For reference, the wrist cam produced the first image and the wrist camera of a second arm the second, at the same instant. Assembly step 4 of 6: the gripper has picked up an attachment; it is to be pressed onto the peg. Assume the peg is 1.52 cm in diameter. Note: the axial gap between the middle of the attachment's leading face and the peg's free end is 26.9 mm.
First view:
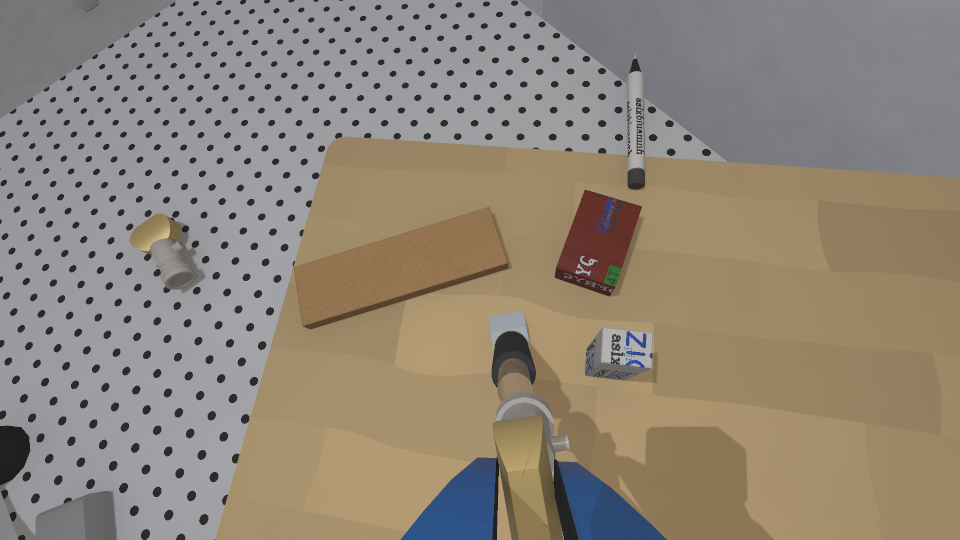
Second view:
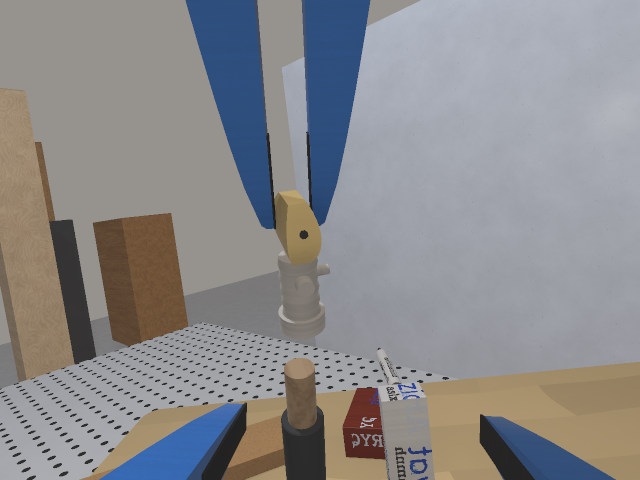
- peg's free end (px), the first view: (514, 390)
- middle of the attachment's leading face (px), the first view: (524, 419)
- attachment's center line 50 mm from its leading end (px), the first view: (528, 485)
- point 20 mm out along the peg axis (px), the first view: (516, 404)
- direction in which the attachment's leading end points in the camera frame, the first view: [0.08, -0.01, 1.00]
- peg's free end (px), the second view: (299, 368)
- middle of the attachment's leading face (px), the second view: (302, 325)
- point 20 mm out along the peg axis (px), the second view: (297, 334)
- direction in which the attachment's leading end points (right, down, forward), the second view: [0.05, 0.91, 0.40]
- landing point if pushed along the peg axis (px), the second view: (305, 372)
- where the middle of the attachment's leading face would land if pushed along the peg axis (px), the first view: (521, 398)

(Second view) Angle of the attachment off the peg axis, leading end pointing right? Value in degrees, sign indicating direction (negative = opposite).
1

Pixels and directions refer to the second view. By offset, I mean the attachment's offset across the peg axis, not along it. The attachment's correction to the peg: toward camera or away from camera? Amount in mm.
Away from camera, 3.2 mm.

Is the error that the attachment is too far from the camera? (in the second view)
No

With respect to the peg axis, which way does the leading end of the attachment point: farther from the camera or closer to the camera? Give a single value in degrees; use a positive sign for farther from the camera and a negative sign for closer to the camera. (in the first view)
0
